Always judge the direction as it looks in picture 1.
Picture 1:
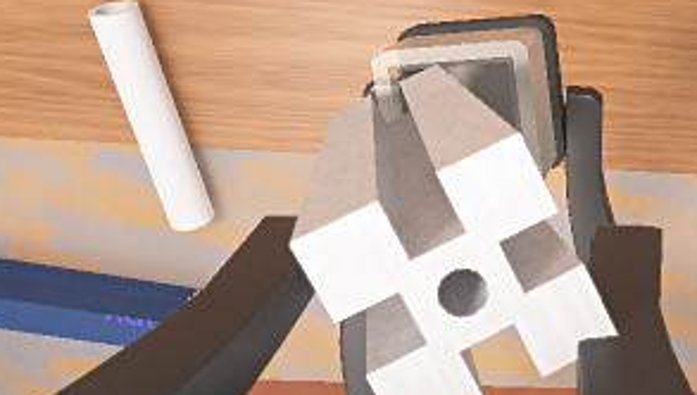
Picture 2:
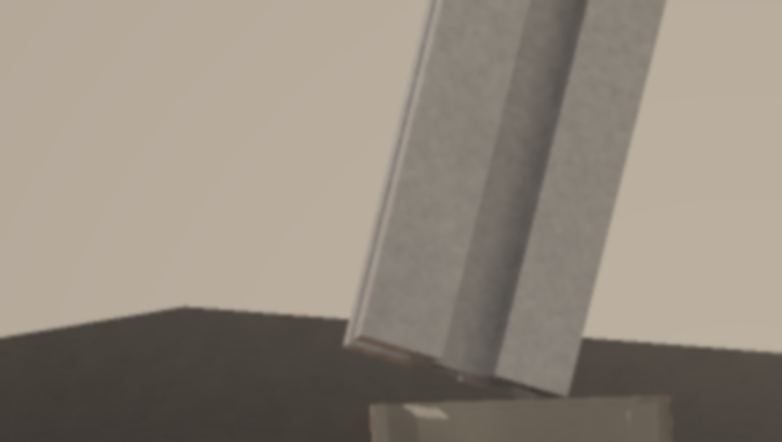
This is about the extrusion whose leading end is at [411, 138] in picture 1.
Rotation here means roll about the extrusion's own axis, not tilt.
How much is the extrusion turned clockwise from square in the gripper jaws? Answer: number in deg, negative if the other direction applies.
-25.9
